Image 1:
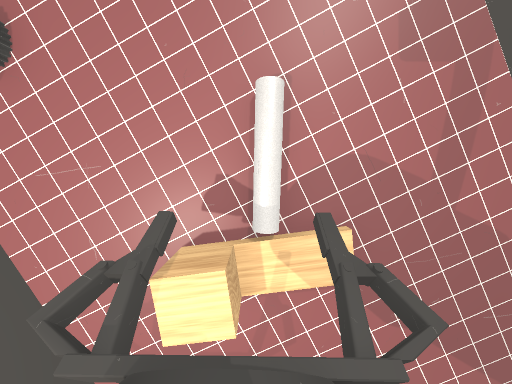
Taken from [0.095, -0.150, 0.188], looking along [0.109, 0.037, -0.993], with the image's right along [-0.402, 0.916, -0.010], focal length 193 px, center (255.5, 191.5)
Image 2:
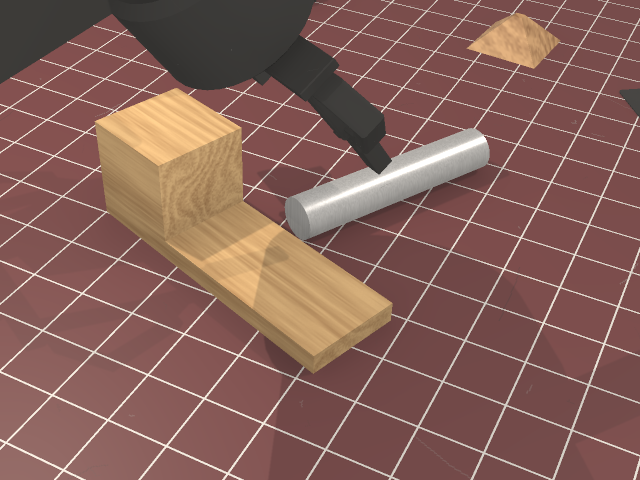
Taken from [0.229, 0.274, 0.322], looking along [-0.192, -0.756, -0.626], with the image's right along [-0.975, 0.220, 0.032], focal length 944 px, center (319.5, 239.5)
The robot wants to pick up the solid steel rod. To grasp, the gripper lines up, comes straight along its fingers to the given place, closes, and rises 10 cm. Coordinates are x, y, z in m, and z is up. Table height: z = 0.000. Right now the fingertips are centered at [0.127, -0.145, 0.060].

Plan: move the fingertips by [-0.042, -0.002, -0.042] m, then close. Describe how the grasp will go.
It's held firmly, and lifts cleanly.

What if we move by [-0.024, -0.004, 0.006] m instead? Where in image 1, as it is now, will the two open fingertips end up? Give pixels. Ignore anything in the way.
[179, 182] and [327, 183]
